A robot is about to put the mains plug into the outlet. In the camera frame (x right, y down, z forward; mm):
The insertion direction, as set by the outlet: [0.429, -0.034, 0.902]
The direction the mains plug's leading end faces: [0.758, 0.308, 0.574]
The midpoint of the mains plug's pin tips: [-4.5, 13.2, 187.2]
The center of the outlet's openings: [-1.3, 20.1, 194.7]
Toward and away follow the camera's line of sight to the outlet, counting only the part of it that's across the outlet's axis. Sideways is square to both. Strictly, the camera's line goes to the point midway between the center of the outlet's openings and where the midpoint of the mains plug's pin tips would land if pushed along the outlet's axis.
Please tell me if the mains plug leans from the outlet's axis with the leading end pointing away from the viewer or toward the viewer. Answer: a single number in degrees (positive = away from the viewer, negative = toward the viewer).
-22
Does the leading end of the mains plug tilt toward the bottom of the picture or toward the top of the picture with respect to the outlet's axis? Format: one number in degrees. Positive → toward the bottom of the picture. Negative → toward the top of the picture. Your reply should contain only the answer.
26
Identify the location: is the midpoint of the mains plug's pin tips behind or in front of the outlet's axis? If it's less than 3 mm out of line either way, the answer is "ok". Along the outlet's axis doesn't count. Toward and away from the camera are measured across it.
ok
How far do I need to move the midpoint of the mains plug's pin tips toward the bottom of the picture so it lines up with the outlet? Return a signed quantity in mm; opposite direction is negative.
6.8
